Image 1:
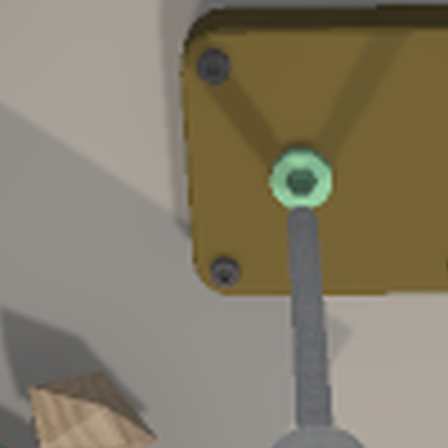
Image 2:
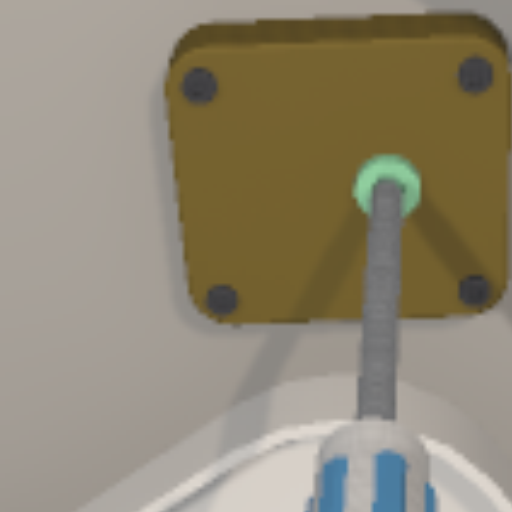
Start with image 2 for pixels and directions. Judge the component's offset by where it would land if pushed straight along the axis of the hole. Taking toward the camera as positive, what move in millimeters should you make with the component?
-3 mm

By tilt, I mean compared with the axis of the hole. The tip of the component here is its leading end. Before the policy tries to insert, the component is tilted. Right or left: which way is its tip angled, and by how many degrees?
Right, 1.9 degrees
